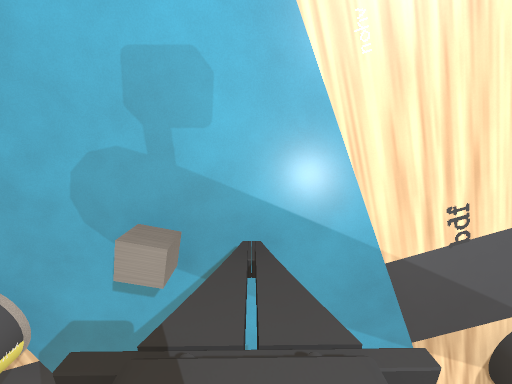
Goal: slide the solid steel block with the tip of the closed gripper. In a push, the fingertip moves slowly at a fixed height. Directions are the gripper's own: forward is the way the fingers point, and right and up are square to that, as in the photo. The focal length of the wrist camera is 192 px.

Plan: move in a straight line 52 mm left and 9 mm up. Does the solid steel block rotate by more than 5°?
Yes
